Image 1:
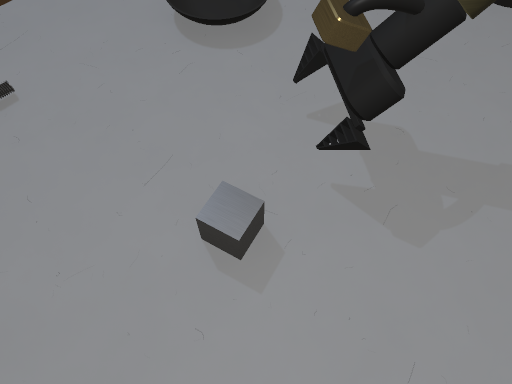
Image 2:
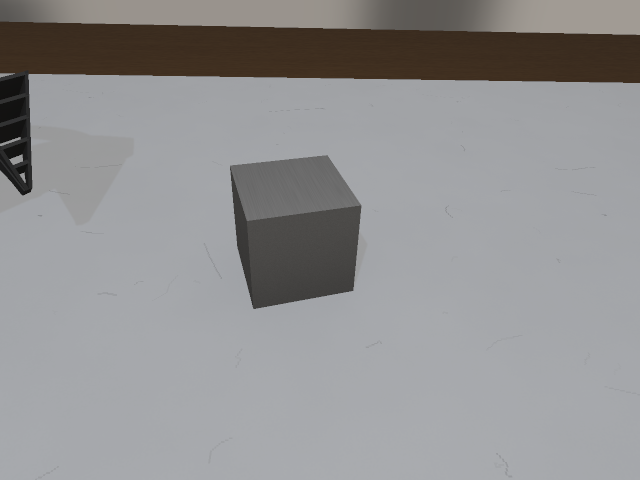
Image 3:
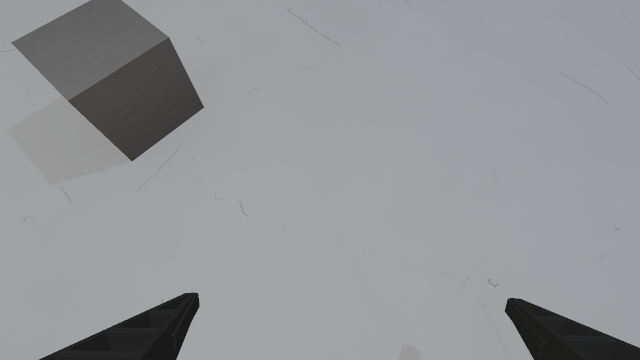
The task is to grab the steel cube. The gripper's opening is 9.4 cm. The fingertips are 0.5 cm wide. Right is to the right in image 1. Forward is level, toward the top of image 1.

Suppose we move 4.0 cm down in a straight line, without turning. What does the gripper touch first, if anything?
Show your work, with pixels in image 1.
Path of the gripper's tip: (305, 112) to (302, 136)
Height above the table: 3.7 cm to -0.4 cm
After 3.6 cm, a finger hits the table at (293, 103).
Answer: The table
